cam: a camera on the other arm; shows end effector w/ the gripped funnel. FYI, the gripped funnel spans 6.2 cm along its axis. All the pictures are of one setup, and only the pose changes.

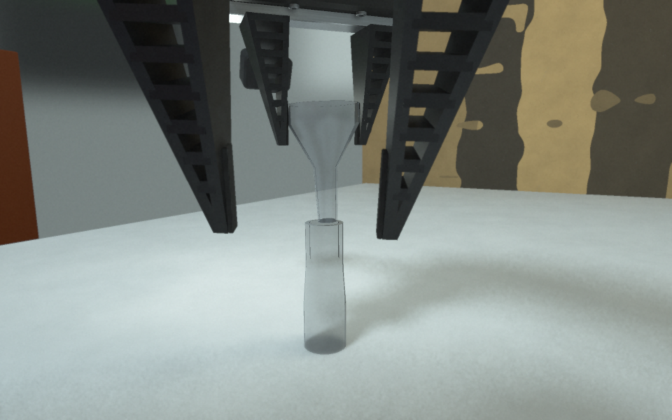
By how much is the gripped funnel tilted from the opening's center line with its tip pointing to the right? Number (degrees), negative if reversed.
2
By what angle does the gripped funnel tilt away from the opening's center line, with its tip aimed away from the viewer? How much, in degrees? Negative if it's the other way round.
1
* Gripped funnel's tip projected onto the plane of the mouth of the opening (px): [327, 224]
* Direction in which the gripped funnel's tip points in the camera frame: [0.04, 0.98, 0.17]

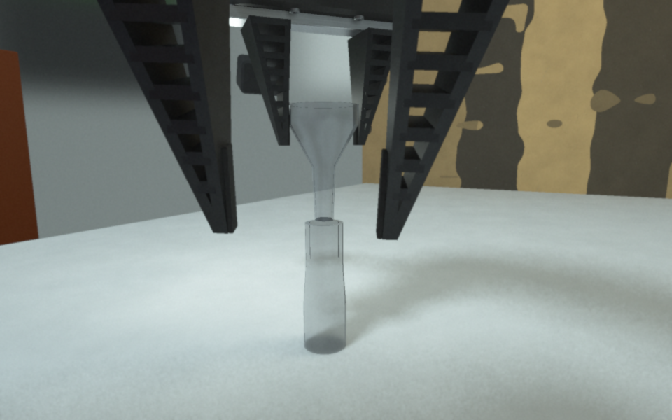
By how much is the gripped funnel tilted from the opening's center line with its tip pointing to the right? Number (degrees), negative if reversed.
0
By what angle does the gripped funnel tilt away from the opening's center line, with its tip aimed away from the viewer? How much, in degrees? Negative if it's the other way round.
0
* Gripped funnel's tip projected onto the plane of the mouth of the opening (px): [324, 222]
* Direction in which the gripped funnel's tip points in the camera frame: [0.00, 0.99, 0.15]

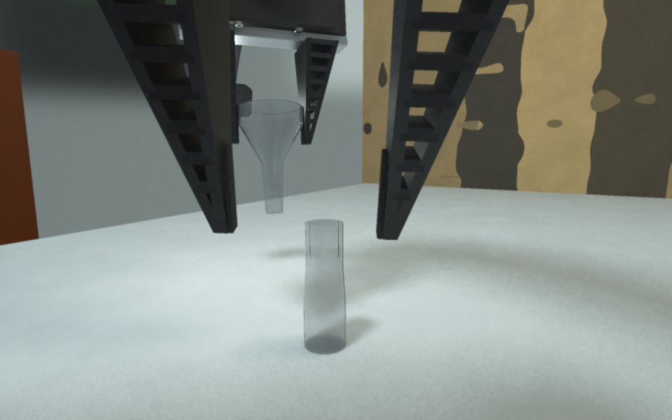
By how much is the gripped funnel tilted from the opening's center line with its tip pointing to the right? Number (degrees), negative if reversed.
1
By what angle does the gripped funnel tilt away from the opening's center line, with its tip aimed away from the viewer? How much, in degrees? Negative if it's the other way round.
-8
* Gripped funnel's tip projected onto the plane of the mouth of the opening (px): [274, 218]
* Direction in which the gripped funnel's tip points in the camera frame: [0.04, 1.00, 0.02]

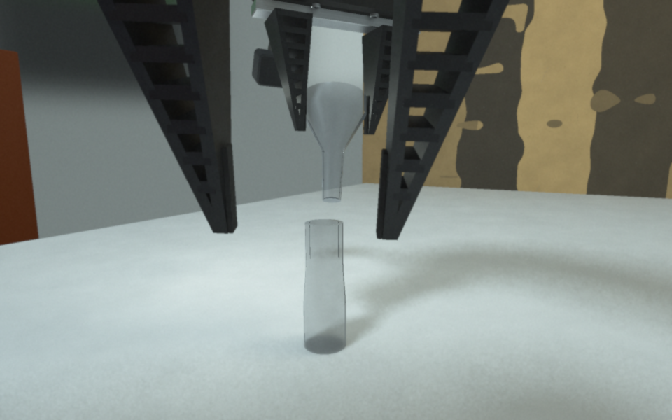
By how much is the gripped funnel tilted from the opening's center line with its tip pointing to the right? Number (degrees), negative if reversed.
-2
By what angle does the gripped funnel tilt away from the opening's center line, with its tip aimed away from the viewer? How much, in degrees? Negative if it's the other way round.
-22
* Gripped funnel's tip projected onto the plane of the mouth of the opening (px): [331, 221]
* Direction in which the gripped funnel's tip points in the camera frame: [-0.03, 0.98, -0.22]

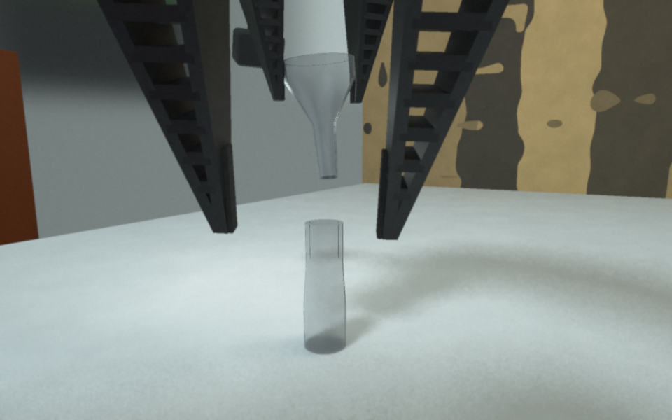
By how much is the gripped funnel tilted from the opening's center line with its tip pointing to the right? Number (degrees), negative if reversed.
5
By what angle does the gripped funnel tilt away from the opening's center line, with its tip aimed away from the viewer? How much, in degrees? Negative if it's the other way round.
2
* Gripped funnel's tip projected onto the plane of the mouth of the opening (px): [328, 222]
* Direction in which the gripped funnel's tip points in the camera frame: [0.08, 0.98, 0.19]

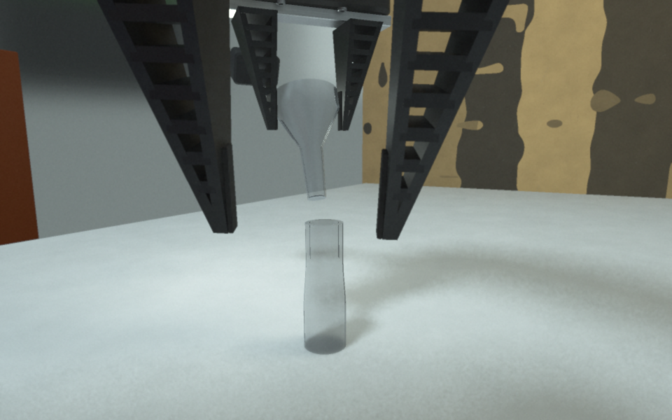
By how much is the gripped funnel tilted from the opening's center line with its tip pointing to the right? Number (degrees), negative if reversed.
6
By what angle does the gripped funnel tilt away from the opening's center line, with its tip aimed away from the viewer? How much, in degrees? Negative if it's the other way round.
-20
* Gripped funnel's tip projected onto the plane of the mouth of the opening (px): [317, 222]
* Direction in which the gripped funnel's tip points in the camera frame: [0.12, 0.97, -0.19]

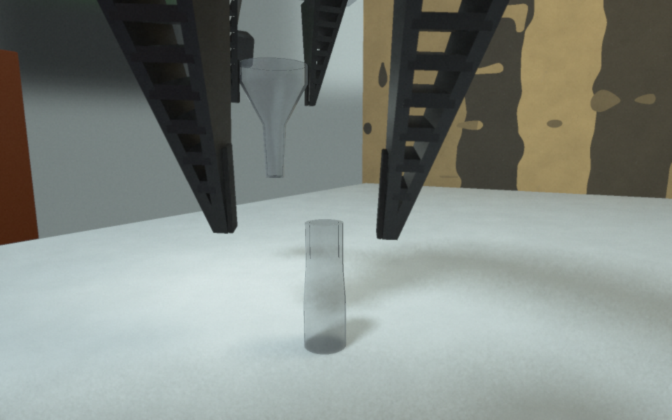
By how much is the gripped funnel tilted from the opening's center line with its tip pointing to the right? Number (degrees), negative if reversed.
-1
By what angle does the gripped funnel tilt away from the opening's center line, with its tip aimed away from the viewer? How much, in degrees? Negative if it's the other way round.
0
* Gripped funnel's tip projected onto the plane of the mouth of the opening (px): [276, 218]
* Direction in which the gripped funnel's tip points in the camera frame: [-0.01, 0.99, 0.15]

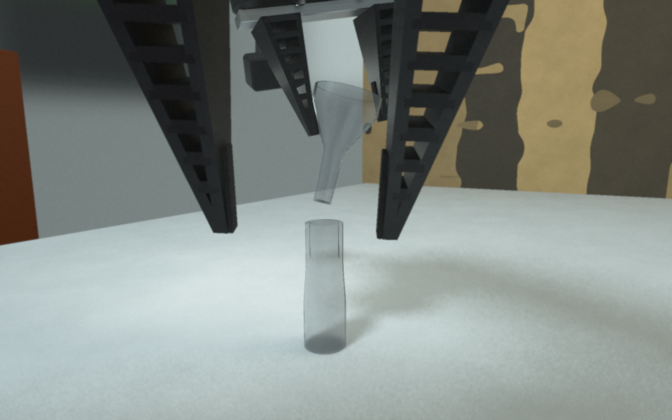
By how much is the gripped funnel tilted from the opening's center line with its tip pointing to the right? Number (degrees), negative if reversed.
-14
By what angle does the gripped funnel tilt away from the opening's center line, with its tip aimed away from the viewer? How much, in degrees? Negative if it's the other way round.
-4
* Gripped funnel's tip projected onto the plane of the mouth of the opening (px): [322, 221]
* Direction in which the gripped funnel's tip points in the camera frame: [-0.24, 0.97, 0.08]
